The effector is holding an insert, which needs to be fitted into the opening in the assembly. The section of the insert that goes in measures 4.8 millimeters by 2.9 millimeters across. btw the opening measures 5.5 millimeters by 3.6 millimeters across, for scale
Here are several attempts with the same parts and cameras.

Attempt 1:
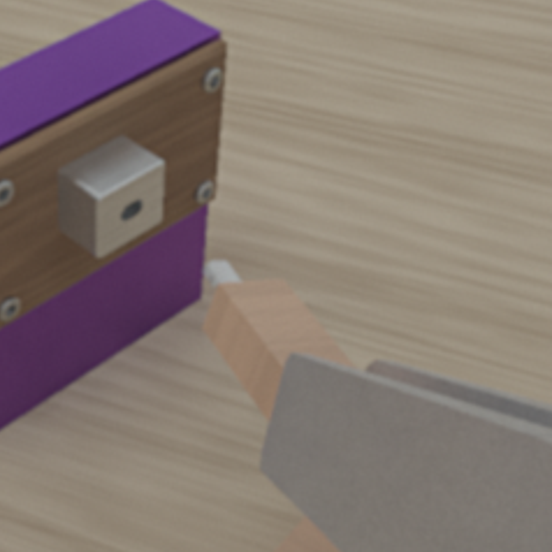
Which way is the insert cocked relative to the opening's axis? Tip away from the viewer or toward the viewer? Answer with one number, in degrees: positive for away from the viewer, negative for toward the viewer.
13.6
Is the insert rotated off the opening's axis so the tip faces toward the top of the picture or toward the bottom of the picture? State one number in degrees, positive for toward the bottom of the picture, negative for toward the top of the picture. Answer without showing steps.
-14.0
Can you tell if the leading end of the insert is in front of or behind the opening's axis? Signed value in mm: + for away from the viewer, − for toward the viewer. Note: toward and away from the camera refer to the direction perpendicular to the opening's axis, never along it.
-1.7
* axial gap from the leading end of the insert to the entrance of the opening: 21.6 mm

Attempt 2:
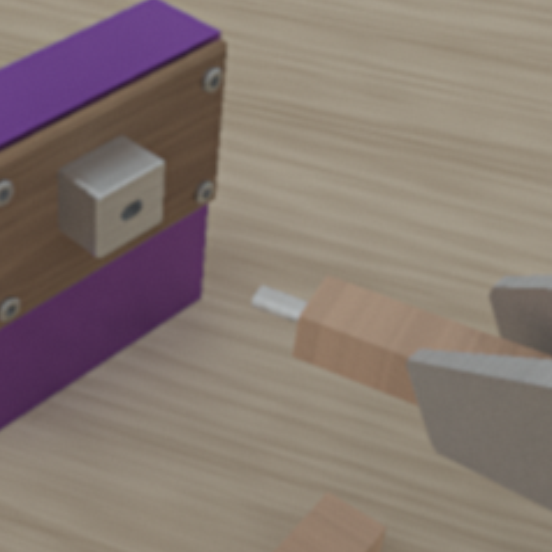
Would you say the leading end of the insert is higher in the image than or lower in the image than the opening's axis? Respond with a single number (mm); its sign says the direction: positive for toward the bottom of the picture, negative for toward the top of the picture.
0.3
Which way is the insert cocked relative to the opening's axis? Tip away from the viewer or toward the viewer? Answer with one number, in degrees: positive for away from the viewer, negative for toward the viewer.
-11.5
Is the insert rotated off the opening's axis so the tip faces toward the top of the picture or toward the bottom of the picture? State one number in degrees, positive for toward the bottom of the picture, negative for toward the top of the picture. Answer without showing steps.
12.8
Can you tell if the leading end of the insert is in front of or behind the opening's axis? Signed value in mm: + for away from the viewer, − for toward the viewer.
9.9
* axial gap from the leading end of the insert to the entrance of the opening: 25.2 mm

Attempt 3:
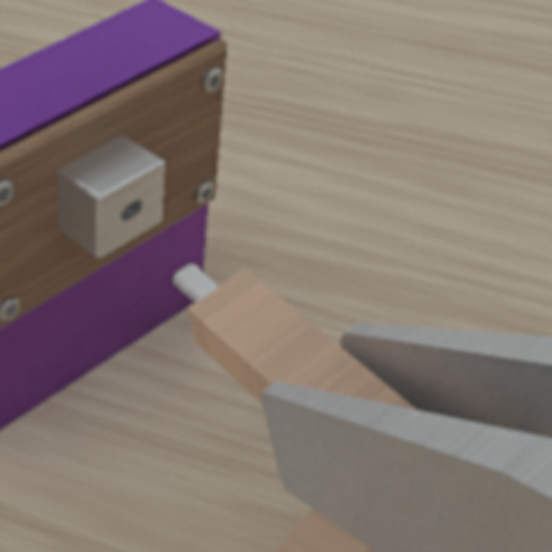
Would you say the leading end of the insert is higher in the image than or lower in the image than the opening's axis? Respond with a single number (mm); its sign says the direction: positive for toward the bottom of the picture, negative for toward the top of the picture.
4.2
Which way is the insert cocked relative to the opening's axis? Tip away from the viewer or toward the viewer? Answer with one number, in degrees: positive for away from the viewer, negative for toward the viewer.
4.8
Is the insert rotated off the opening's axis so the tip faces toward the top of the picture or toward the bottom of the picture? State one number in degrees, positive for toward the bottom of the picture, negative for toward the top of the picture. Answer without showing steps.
-5.4
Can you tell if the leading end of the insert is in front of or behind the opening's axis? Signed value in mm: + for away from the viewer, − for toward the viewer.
2.2
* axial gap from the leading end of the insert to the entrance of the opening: 15.1 mm

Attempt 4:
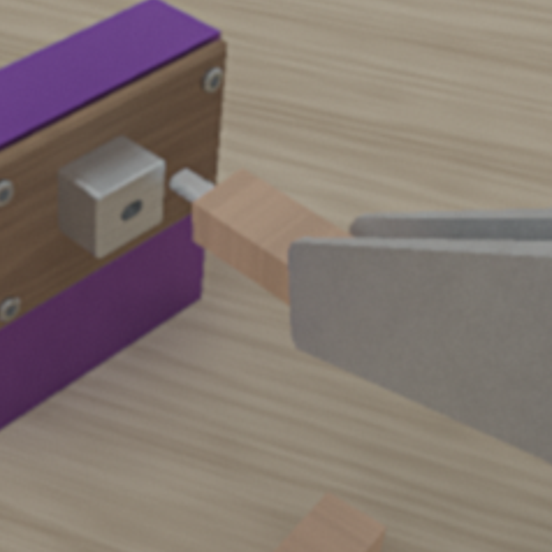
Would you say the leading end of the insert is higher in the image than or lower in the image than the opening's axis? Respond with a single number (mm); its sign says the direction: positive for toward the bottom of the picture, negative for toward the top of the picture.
-9.3
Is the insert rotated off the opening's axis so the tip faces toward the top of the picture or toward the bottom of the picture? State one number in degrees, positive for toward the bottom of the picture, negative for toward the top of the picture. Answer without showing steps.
-0.7
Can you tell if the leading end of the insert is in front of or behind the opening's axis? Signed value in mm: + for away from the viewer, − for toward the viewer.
6.0
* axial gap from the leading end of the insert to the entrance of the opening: 0.8 mm

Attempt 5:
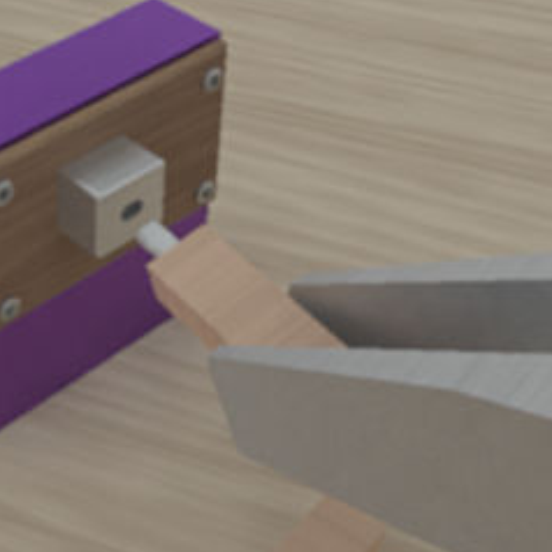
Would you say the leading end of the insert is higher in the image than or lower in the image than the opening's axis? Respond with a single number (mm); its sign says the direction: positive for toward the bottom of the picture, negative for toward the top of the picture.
1.5
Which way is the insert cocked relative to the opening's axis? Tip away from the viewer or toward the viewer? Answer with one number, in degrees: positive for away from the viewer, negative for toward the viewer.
5.0
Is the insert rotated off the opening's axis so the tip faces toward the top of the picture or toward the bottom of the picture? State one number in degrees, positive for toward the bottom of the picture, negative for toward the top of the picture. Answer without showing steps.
-6.6
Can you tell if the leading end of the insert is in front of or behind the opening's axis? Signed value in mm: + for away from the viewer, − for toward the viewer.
-1.3
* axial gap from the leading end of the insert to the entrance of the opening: 6.0 mm

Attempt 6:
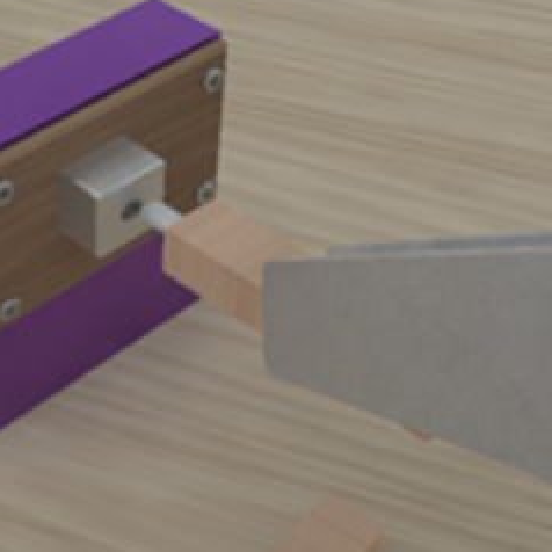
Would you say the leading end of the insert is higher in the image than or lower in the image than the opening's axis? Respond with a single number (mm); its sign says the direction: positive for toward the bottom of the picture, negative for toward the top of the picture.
-1.7
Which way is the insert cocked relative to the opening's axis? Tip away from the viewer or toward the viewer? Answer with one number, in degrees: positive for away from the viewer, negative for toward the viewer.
1.6
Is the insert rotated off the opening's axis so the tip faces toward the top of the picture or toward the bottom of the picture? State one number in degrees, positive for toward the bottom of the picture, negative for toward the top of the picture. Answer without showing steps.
1.4
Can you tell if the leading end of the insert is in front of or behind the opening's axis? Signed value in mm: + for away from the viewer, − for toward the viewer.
0.9
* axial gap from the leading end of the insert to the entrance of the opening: 2.6 mm

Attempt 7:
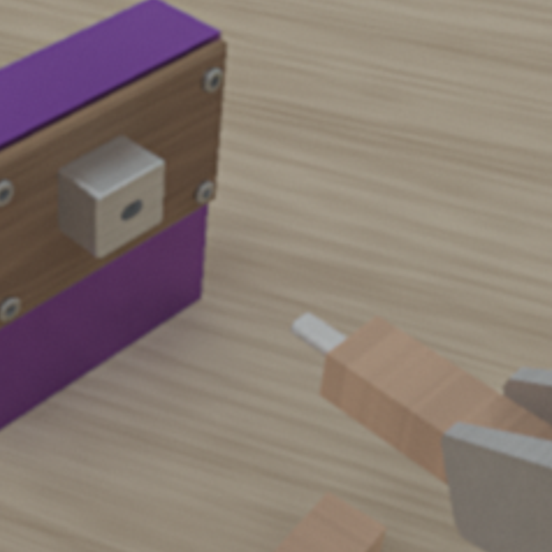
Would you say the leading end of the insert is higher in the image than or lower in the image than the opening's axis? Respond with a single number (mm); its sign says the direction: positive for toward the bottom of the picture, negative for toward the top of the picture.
0.0
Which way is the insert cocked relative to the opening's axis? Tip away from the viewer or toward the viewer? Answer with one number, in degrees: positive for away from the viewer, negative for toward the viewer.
0.0
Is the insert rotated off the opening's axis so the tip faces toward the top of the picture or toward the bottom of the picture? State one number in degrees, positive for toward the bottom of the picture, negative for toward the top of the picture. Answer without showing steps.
0.0
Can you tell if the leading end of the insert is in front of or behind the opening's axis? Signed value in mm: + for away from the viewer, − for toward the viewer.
0.0
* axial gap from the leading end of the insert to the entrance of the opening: 39.3 mm
